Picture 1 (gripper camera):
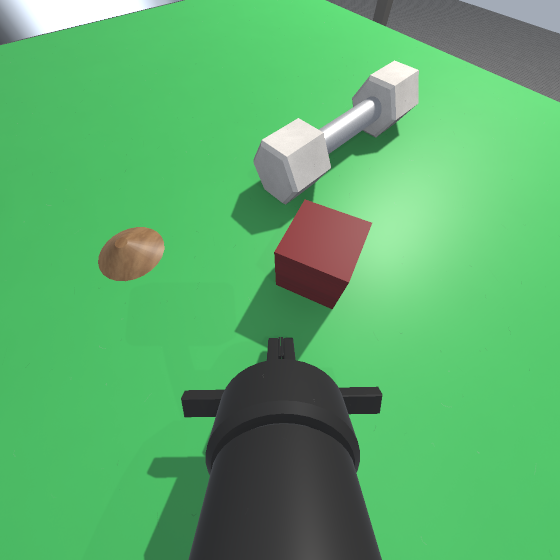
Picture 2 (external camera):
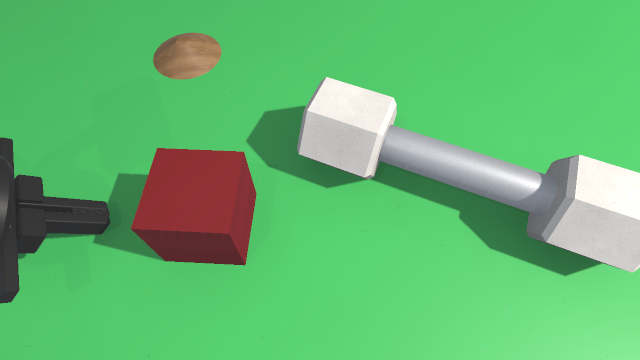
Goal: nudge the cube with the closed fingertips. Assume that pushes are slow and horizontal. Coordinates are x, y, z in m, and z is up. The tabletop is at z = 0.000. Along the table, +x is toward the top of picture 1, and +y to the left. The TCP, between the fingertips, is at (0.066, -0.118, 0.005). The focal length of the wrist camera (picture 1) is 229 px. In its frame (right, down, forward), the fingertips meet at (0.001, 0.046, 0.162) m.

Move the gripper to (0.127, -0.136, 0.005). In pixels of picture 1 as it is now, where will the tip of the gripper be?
(303, 268)

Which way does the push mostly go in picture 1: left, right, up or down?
up

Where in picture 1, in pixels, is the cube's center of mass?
(319, 256)

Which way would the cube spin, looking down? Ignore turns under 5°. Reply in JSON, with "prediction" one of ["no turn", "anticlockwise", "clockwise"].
{"prediction": "clockwise"}
